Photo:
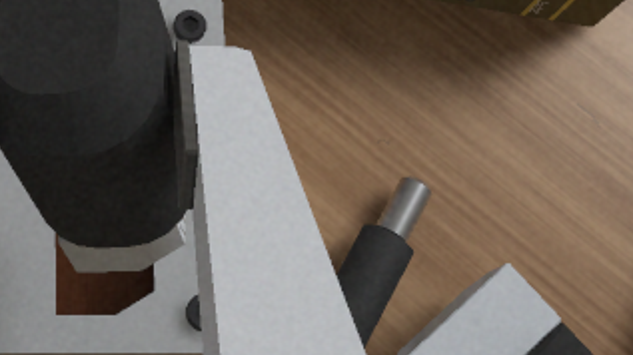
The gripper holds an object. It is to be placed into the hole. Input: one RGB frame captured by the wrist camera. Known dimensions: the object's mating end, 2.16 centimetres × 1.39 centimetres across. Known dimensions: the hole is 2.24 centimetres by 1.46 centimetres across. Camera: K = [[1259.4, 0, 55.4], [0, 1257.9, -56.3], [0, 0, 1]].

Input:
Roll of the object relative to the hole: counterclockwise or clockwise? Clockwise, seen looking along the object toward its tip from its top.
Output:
clockwise
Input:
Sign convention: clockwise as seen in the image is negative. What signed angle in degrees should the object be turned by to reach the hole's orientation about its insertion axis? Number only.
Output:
2
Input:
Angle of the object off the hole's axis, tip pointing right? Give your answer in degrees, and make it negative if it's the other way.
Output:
14
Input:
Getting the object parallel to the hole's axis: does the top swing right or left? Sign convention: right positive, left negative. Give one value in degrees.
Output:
14
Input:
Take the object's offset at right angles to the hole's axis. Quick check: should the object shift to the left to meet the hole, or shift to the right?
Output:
It should shift to the left.
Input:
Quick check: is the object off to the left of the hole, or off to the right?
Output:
It's off to the right.
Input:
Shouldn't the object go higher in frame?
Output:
No
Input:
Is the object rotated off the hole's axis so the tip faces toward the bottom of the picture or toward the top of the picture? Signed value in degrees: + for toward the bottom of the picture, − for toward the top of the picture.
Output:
11
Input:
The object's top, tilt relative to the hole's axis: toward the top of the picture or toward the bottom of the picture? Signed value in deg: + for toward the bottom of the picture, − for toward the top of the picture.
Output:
-11
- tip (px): x=132, y=191
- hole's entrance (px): x=104, y=237
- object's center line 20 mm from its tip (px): x=101, y=124
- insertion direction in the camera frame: [-0.01, 0.40, 0.92]
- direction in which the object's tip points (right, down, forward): [0.23, 0.56, 0.80]
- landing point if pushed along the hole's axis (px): x=121, y=229
